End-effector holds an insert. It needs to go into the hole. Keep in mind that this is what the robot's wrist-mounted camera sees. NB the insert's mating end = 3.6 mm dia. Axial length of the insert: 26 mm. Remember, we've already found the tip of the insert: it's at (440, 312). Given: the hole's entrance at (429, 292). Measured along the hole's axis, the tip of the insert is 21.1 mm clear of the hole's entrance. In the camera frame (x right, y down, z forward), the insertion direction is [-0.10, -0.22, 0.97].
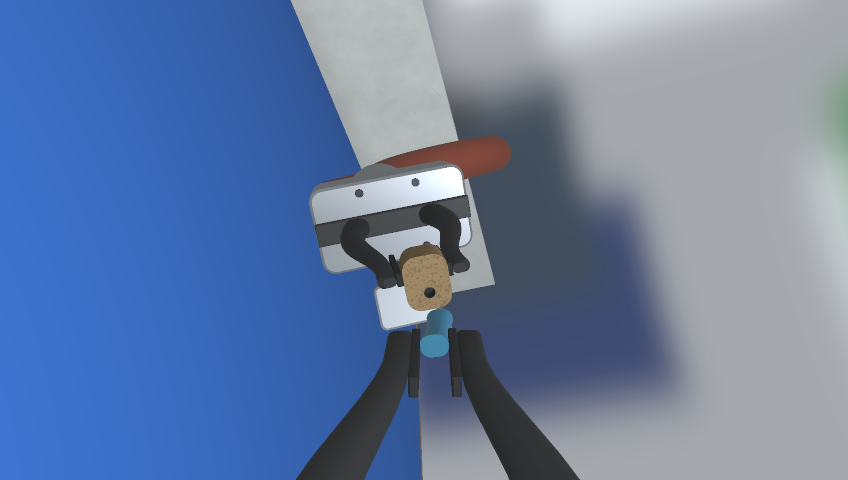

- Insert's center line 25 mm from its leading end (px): (434, 343)
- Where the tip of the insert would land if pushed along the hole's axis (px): (433, 292)
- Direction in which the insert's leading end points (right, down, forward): [0.10, -0.22, 0.97]
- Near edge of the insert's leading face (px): (439, 307)
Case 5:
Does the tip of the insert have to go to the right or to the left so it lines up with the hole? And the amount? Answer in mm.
Left, 1.3 mm
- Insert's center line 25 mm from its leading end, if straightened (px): (452, 343)
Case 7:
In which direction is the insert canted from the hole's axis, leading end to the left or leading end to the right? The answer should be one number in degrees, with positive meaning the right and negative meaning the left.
11
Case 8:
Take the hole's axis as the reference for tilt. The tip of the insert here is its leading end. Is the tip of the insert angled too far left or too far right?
Too far right
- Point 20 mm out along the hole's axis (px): (436, 311)
